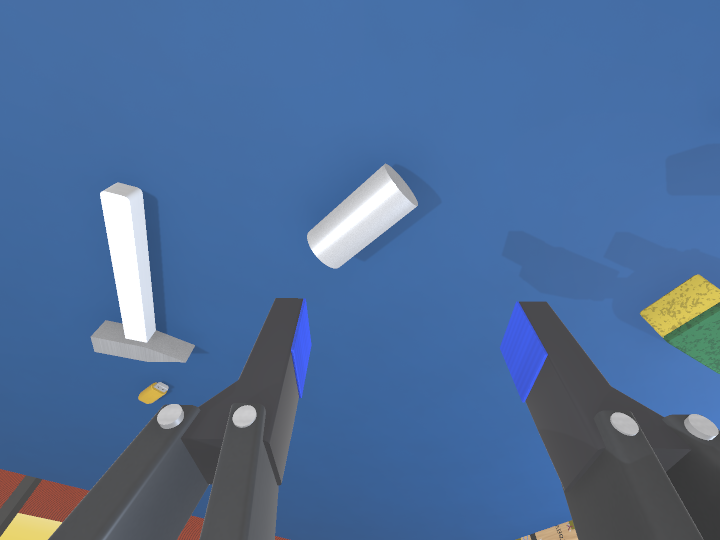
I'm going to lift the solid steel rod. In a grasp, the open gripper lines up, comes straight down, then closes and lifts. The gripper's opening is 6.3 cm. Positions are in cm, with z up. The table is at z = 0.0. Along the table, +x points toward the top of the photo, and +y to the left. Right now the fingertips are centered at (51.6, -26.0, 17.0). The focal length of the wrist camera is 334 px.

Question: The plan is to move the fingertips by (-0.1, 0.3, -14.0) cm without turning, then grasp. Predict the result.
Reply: It slips out as the fingers close.

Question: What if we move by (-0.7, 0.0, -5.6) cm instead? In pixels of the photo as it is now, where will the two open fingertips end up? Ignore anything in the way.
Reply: (327, 248) and (462, 249)

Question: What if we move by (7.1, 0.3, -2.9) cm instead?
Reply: (289, 54) and (526, 55)

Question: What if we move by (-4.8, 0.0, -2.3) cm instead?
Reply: (325, 363) and (463, 366)

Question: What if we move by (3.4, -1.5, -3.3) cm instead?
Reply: (358, 181) and (545, 183)

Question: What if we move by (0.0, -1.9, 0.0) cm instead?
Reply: (368, 323) and (567, 326)

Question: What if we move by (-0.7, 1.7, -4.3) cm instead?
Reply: (285, 264) and (429, 266)

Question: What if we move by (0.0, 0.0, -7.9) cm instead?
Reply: (331, 213) and (454, 214)

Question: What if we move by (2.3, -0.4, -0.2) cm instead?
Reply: (315, 261) and (539, 264)
